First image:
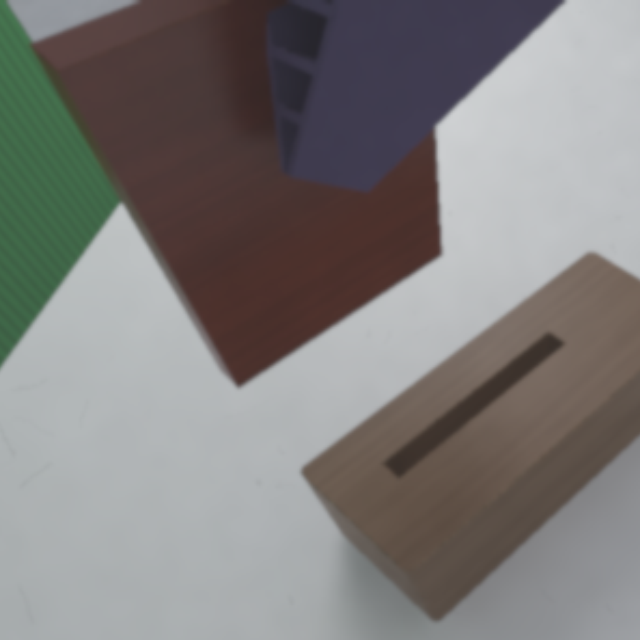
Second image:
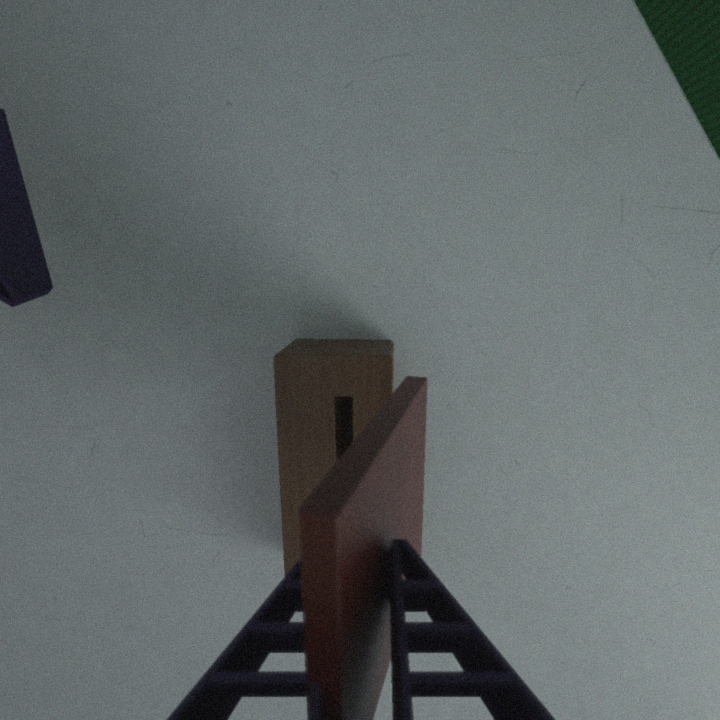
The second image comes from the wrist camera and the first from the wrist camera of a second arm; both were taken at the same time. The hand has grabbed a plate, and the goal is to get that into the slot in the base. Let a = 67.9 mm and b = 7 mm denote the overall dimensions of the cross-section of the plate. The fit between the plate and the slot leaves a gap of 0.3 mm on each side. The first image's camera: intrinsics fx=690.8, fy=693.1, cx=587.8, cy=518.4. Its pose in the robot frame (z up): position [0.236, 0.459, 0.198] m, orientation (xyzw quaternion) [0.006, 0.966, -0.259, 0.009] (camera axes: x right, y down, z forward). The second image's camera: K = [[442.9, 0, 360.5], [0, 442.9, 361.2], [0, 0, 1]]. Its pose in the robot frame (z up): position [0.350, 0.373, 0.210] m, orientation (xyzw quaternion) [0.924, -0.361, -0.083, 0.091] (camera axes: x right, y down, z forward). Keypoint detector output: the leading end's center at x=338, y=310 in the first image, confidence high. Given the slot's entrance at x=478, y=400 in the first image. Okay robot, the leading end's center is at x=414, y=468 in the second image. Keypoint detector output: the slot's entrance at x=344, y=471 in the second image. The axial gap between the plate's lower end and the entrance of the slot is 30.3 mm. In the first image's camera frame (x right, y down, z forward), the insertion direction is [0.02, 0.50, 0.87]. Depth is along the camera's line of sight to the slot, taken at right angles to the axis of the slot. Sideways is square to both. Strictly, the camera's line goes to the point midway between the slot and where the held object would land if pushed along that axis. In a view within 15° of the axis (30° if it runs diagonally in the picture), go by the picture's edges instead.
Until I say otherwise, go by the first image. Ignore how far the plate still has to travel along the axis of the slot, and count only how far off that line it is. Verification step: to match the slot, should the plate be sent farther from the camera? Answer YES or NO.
NO
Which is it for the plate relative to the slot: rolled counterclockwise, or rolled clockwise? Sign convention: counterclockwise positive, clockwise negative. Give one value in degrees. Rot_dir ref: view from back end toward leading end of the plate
0
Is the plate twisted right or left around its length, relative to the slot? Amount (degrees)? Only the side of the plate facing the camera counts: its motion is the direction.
0 degrees
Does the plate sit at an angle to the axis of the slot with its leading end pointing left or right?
Left
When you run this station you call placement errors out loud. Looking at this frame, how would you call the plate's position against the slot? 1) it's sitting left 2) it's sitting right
1
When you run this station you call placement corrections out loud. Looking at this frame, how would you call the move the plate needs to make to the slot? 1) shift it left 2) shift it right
2
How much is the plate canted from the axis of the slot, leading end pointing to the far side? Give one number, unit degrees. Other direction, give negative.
11
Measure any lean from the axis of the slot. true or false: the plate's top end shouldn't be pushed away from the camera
false
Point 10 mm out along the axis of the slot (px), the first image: x=472, y=377
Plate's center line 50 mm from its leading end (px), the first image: x=296, y=151
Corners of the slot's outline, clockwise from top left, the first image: x=381, y=463, x=548, y=331, x=565, y=343, x=398, y=477
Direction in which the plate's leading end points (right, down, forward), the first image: [-0.16, 0.37, 0.92]
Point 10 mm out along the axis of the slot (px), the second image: x=341, y=483
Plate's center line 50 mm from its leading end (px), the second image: x=374, y=560
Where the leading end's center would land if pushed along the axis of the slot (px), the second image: x=412, y=435
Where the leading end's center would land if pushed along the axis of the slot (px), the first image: x=371, y=385
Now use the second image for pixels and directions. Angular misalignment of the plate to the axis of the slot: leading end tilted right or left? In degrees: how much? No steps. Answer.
Right, 13 degrees
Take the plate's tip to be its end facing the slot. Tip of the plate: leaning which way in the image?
Right
